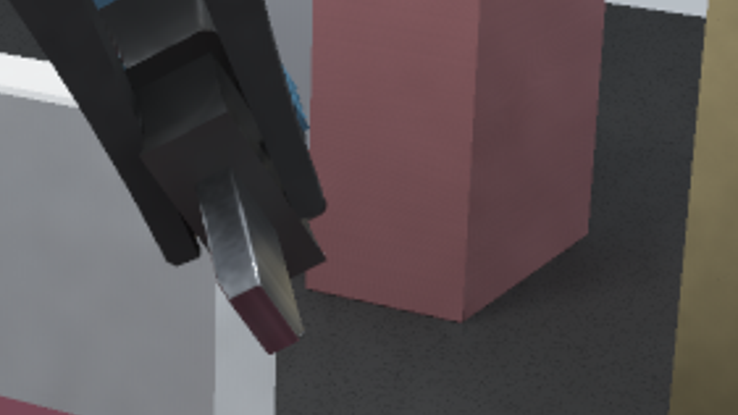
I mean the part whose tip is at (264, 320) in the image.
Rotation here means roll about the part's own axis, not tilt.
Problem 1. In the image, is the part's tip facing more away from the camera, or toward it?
Toward

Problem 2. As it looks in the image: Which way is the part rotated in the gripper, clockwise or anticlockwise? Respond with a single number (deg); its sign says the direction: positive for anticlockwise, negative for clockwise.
7
